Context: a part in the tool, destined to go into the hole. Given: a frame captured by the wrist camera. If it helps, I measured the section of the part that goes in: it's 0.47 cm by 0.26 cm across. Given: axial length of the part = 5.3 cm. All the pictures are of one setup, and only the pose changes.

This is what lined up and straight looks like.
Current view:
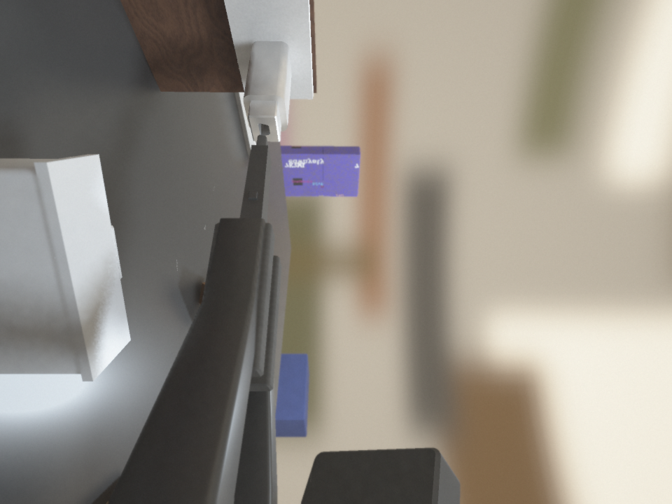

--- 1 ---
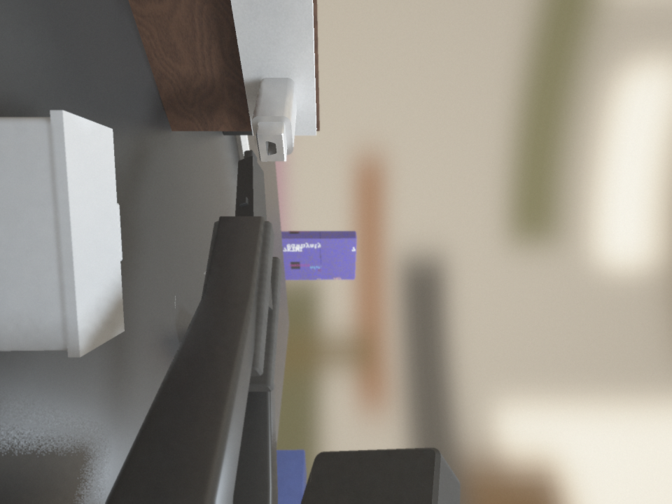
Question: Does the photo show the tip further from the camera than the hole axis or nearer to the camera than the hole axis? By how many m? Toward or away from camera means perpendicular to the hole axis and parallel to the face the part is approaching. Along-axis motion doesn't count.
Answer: 0.0019 m further
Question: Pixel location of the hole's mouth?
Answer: (271, 148)
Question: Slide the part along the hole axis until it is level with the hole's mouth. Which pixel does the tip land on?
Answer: (252, 149)
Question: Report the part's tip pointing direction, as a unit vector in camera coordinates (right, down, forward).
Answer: [-0.13, -0.80, 0.58]

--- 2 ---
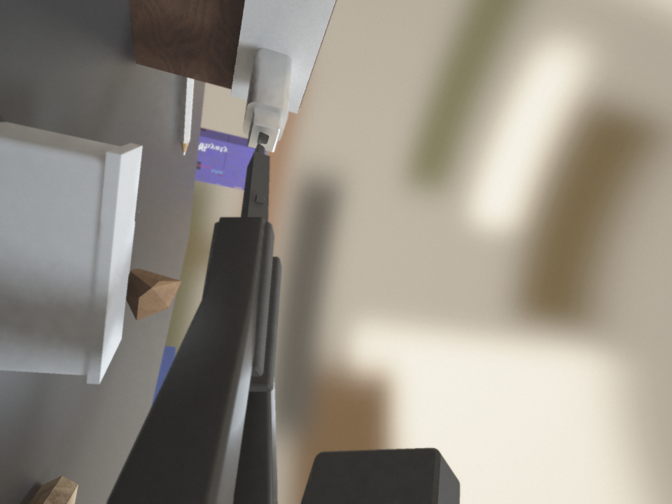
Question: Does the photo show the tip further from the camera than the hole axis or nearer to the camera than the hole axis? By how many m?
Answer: 0.0018 m further
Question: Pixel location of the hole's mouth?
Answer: (263, 138)
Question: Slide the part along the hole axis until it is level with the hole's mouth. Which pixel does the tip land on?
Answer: (260, 142)
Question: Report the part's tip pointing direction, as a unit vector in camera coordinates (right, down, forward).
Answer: [-0.05, -0.83, 0.55]

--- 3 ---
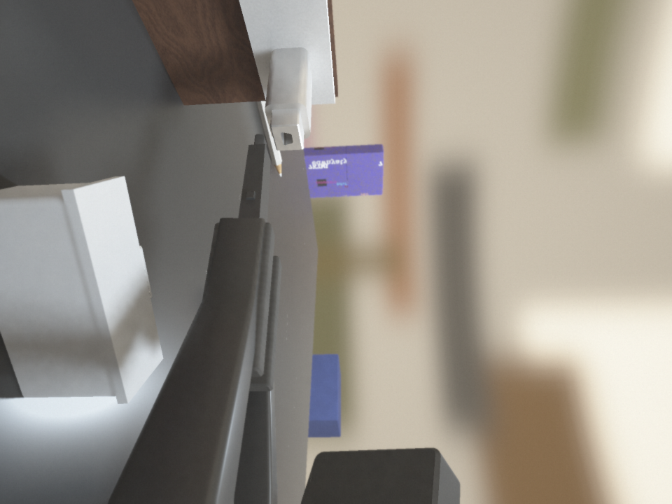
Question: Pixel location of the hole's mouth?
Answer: (287, 138)
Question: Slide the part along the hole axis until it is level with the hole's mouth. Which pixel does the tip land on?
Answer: (261, 137)
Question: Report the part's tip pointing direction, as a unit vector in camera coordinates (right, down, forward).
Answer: [-0.02, -0.88, 0.47]

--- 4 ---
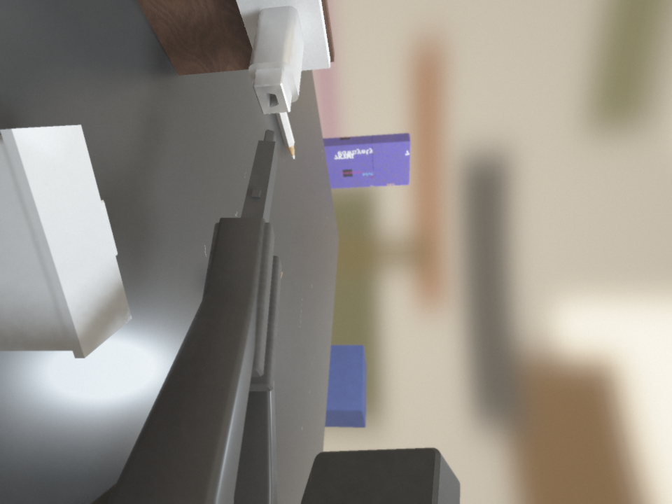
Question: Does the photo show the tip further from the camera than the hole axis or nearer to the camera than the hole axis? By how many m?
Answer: 0.0065 m further
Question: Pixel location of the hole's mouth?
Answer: (271, 100)
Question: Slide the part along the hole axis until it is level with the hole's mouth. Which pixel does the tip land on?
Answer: (273, 117)
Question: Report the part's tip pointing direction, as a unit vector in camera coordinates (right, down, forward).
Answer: [0.07, -0.90, 0.44]

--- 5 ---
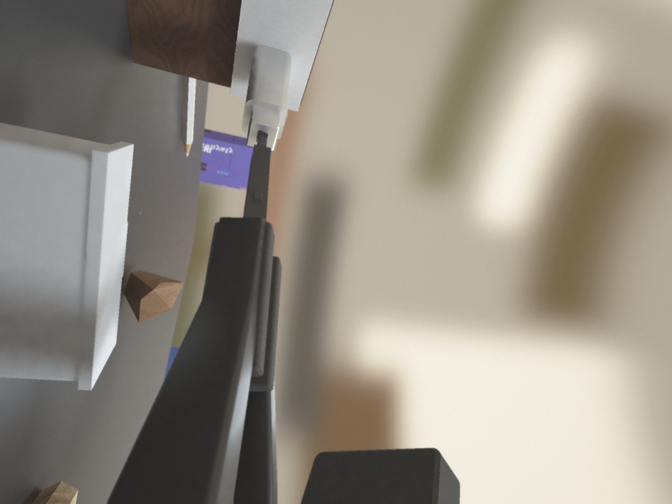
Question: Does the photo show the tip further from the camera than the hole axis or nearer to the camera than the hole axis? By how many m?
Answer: 0.0001 m further
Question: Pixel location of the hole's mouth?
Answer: (262, 137)
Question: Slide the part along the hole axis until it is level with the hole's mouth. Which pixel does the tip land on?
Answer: (262, 137)
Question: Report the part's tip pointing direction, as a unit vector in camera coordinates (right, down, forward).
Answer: [-0.01, -0.87, 0.49]

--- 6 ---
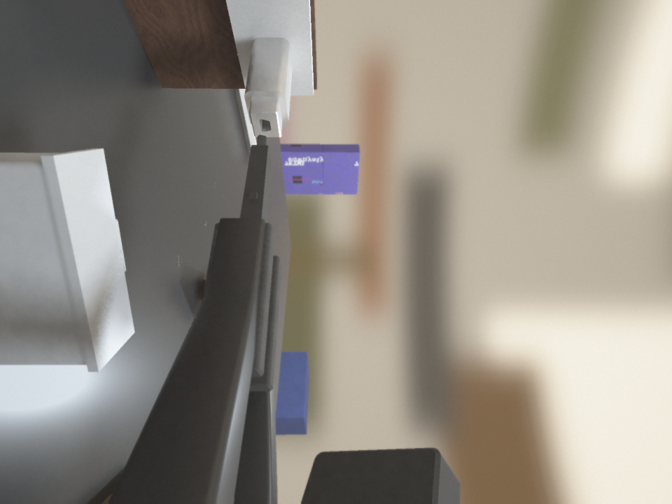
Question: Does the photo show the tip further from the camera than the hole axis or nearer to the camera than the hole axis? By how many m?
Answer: 0.0001 m nearer
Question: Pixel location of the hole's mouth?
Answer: (265, 125)
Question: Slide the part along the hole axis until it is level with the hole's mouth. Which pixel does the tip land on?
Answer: (264, 125)
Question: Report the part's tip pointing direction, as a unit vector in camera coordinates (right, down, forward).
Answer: [0.00, -0.88, 0.48]
